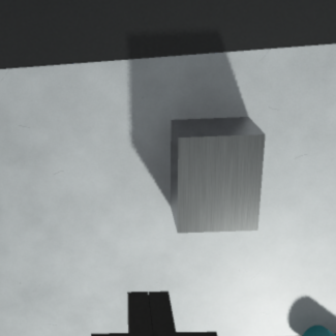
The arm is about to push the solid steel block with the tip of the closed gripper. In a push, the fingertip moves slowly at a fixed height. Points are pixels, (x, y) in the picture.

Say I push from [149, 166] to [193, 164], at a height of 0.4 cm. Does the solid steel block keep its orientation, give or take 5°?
Yes.
